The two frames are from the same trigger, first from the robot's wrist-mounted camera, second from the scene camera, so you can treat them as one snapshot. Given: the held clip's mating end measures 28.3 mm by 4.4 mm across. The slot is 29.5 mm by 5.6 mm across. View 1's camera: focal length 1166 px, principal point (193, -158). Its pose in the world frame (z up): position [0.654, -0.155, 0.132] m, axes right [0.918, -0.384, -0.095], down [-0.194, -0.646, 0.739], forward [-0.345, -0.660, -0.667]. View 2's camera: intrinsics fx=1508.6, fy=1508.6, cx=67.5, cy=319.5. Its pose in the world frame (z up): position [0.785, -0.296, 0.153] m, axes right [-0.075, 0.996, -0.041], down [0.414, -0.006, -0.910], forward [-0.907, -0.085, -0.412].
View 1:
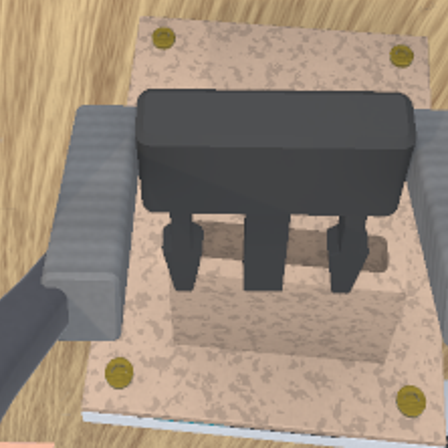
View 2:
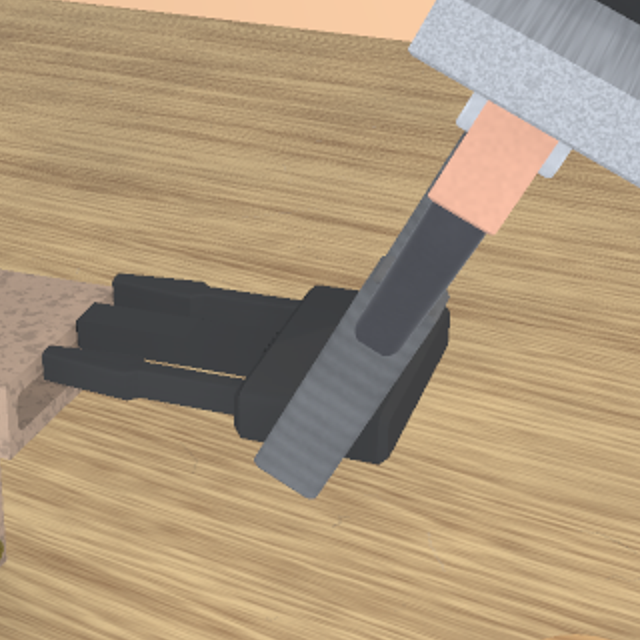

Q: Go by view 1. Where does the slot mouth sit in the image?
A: (288, 246)
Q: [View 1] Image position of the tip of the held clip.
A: (262, 277)
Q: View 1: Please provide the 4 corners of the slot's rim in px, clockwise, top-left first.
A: (191, 219), (387, 236), (388, 273), (188, 255)
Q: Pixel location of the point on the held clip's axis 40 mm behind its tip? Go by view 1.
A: (272, 146)
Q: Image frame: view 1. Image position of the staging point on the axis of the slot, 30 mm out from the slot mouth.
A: (299, 150)
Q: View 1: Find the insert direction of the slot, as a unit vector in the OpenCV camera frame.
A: [0.01, 0.67, 0.74]
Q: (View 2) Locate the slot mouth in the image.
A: (66, 368)
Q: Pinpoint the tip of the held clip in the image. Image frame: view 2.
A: (83, 324)
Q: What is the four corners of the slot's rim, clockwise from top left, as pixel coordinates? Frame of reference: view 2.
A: (16, 395), (110, 310), (111, 345), (18, 433)
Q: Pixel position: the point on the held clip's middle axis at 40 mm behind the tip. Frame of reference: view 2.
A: (361, 370)
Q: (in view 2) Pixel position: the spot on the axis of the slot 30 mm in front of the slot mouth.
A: (269, 405)
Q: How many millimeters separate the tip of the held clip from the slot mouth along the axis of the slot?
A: 1.1 mm
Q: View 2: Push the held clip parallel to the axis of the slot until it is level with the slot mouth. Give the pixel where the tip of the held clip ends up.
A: (76, 323)
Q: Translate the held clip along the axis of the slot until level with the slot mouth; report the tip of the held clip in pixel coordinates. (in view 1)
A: (261, 280)
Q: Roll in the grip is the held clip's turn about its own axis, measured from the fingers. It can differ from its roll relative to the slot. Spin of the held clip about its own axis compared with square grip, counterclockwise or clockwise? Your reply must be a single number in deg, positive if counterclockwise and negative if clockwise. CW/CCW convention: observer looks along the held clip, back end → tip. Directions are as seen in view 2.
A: 0
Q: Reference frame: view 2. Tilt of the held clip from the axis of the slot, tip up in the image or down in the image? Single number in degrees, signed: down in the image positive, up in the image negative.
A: 0
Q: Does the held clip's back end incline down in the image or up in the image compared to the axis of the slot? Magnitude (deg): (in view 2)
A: 0°
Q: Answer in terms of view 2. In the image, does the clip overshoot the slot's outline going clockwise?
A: No.
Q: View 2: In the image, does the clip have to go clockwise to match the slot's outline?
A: Yes.
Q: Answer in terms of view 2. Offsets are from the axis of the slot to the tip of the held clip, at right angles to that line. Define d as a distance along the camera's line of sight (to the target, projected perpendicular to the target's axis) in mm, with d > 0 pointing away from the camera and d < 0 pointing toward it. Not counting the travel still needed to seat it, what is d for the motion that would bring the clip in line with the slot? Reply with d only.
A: -0.6
